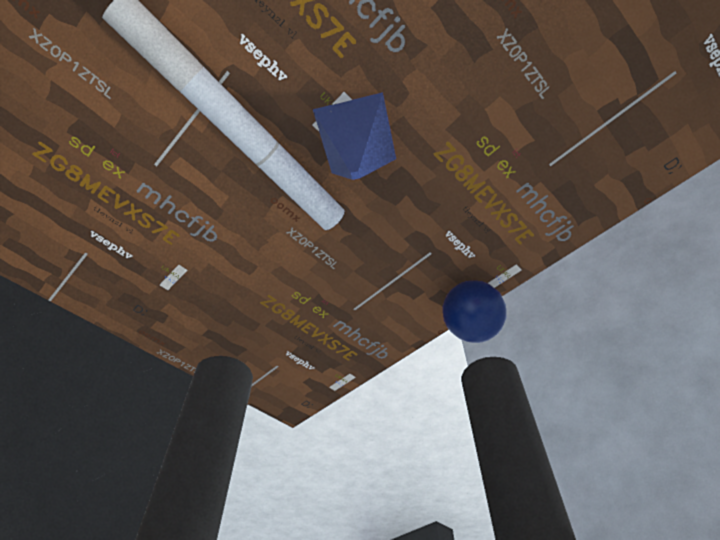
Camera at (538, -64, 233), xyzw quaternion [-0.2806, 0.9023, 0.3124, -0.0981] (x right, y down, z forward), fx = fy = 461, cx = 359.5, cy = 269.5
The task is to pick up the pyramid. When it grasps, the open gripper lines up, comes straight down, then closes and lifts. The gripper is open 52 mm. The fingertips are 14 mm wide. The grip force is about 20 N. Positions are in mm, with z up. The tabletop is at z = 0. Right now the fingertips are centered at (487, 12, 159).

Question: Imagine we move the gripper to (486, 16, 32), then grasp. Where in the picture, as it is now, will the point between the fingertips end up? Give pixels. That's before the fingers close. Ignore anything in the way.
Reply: (354, 165)

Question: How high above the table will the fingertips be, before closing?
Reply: 32 mm

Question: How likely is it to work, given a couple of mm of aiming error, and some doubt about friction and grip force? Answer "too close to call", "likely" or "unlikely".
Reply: likely

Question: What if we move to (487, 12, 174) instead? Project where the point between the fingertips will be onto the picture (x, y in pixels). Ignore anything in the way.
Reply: (356, 425)

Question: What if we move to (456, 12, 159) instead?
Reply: (449, 414)

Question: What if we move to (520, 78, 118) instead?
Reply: (179, 348)

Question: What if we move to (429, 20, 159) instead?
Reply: (498, 457)

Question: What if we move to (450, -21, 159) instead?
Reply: (557, 356)

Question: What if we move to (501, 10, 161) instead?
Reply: (310, 356)

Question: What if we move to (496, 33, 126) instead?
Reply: (294, 318)
